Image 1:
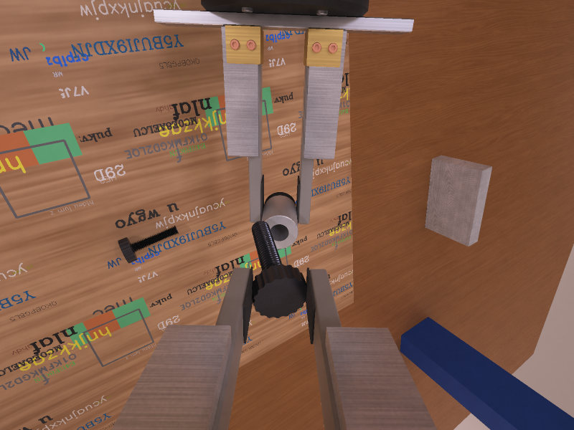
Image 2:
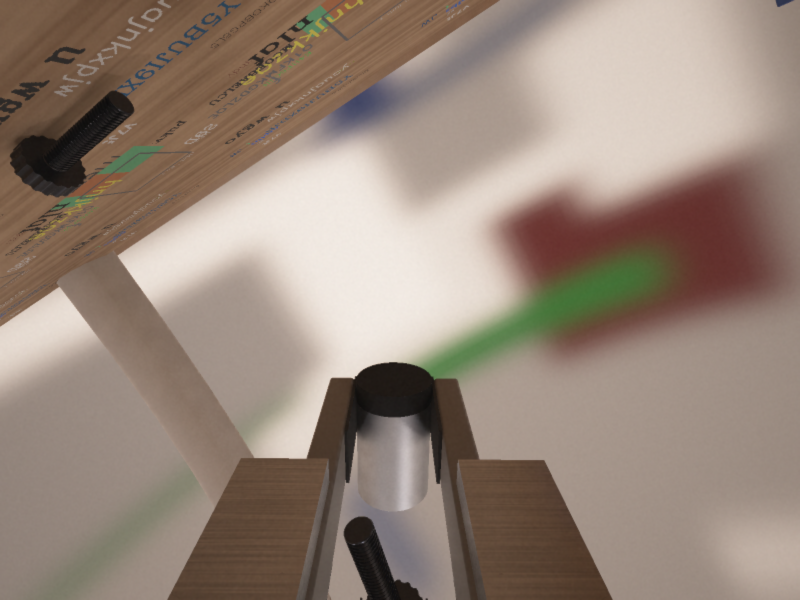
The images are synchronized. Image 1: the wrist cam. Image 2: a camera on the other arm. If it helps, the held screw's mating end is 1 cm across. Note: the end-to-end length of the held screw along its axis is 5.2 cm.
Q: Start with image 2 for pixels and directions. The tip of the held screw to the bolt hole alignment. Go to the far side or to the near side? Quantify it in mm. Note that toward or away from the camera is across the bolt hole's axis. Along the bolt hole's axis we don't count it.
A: far side, 7.4 mm
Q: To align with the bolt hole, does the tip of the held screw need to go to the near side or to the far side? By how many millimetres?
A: far side, 7.4 mm
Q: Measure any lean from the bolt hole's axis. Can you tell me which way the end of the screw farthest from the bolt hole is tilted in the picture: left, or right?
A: Right
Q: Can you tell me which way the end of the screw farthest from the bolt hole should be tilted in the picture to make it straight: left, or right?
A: Left
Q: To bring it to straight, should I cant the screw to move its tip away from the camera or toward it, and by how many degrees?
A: Tip away from the camera, 7°
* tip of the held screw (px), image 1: (260, 227)
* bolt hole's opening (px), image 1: (279, 232)
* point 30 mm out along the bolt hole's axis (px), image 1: (278, 261)
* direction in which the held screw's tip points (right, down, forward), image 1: [-0.24, -0.54, 0.81]
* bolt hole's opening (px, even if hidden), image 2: (392, 486)
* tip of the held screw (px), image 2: (358, 529)
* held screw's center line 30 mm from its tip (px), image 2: (381, 588)
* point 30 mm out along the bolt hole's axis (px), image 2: (392, 560)
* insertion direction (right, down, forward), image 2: [0.01, -0.96, -0.29]
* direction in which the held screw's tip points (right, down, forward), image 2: [-0.22, -0.89, -0.41]
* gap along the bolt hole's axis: 9.3 mm
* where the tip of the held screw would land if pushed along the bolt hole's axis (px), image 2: (357, 504)
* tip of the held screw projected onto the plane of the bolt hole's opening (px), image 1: (261, 220)
